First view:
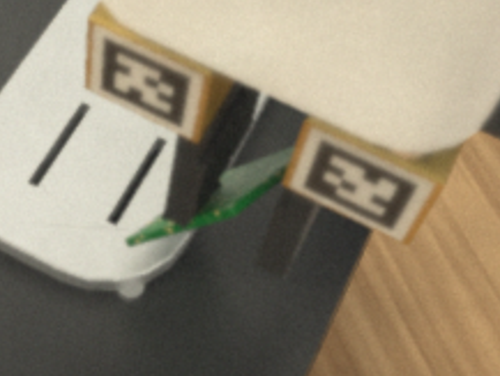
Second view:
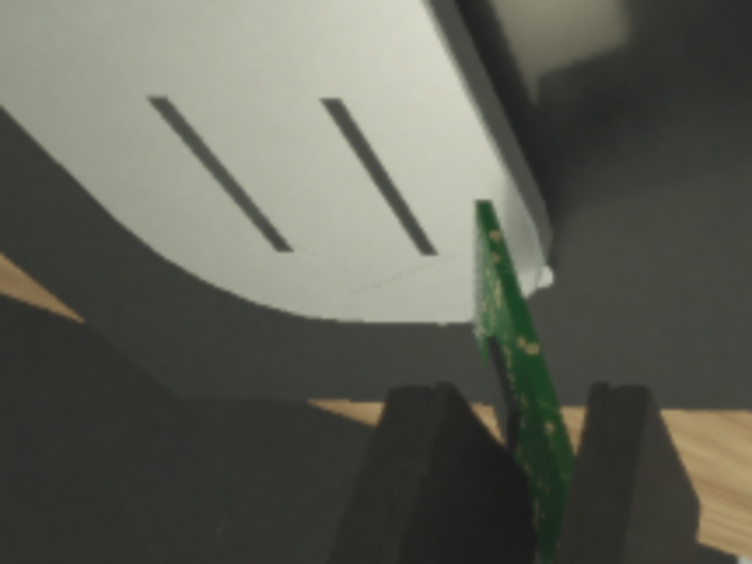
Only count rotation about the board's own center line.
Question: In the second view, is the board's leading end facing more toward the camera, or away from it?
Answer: Away
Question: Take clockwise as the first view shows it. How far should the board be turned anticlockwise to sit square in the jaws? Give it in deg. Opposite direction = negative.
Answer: 22.8
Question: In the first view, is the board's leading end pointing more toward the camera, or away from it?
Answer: Away
